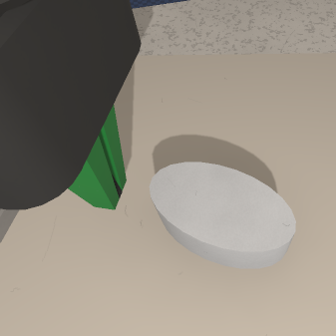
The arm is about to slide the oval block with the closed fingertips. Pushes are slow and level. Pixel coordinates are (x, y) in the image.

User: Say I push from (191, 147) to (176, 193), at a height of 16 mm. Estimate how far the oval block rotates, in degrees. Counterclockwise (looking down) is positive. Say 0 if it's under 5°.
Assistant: 26

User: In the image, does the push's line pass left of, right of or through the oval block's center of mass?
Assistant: Left of it

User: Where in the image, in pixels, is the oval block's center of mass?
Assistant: (221, 215)
